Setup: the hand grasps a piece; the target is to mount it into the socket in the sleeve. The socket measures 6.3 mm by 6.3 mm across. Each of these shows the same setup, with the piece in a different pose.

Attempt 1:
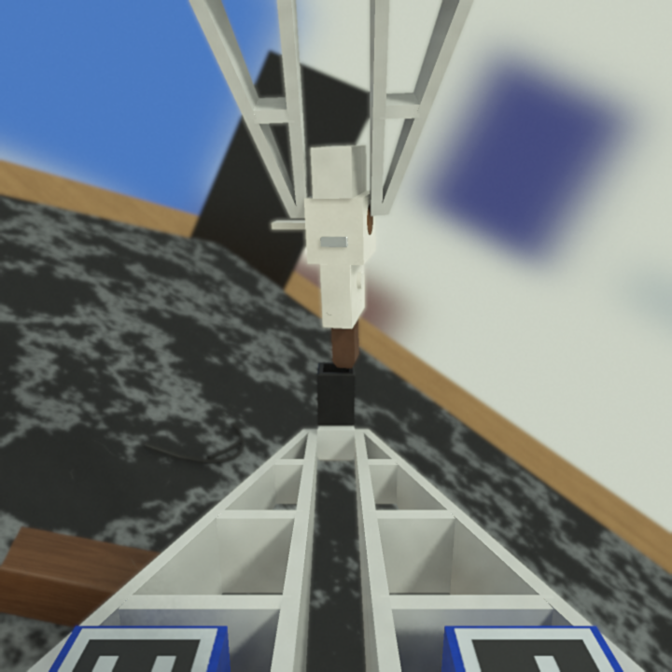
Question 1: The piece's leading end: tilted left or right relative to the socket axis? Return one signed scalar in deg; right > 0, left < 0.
2

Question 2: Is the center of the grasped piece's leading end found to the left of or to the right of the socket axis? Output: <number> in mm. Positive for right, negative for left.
2.5

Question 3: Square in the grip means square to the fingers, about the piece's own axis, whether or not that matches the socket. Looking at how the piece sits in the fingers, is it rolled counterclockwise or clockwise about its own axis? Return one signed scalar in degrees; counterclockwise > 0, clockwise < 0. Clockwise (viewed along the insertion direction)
-14

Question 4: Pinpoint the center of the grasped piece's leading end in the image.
(346, 364)

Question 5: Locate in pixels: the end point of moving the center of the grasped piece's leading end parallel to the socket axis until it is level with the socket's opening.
(346, 367)

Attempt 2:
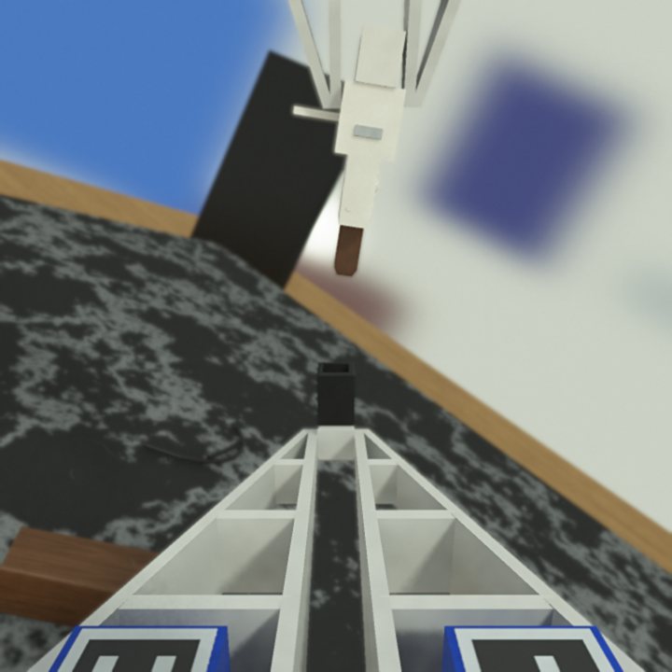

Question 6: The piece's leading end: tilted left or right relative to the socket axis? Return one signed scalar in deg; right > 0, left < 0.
-8

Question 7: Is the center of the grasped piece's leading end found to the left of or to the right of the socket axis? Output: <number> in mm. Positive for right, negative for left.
1.9

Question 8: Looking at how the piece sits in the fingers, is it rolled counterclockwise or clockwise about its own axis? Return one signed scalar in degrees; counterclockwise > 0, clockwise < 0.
0

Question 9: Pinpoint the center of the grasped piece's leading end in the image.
(344, 274)

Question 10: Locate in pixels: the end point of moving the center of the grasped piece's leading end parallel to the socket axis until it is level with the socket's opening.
(343, 363)

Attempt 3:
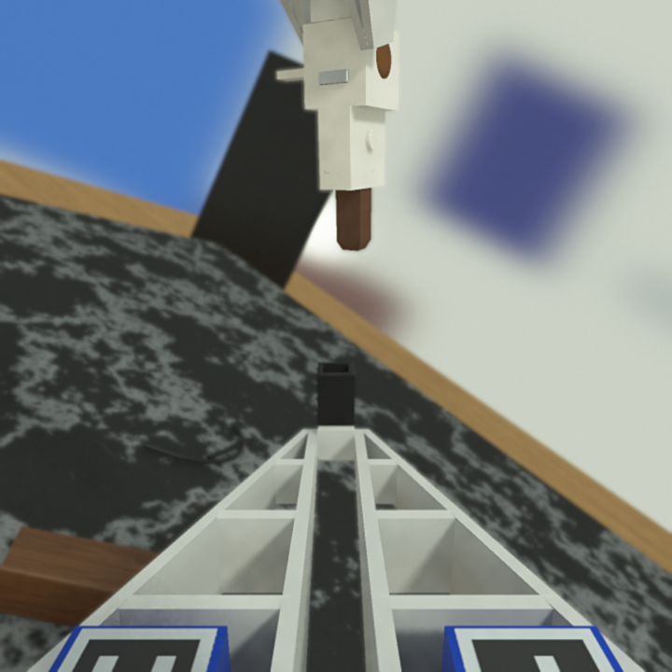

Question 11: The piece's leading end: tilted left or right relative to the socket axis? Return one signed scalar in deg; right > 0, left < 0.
1

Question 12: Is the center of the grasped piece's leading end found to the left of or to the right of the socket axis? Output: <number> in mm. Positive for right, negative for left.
4.0

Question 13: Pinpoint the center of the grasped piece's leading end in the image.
(354, 249)

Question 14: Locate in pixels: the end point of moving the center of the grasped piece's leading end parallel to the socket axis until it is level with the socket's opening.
(352, 383)

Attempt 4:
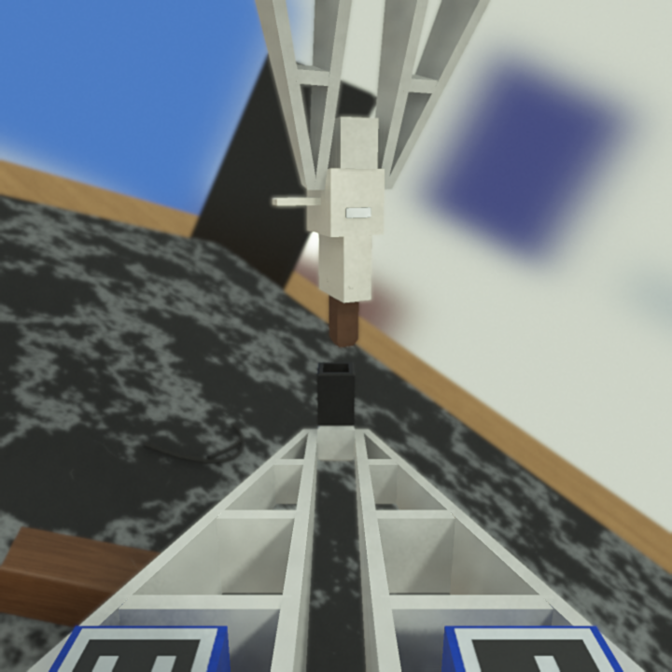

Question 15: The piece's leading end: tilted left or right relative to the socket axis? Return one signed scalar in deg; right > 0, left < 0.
0

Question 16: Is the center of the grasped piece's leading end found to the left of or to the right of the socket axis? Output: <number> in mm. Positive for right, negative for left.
1.9

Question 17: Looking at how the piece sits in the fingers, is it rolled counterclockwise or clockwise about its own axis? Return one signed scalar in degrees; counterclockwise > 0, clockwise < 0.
0

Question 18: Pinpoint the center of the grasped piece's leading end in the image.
(343, 344)

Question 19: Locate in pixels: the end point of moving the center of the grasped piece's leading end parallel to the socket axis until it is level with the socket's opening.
(343, 367)

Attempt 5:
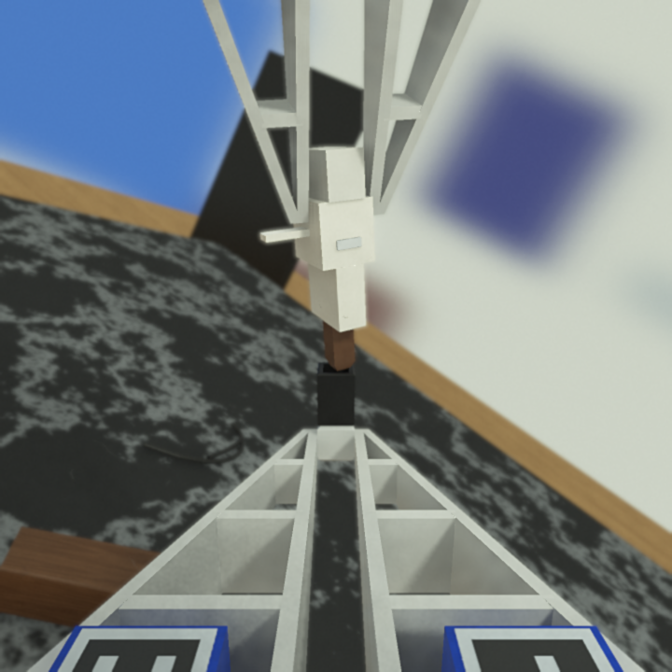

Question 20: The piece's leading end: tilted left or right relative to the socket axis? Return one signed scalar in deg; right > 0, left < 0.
3

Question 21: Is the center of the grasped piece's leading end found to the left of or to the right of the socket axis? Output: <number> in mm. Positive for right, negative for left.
1.1

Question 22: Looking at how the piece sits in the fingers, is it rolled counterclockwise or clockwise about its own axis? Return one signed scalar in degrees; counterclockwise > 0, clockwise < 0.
12

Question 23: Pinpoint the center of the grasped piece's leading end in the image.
(340, 366)

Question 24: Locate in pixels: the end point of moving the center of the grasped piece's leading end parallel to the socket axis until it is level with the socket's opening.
(340, 368)
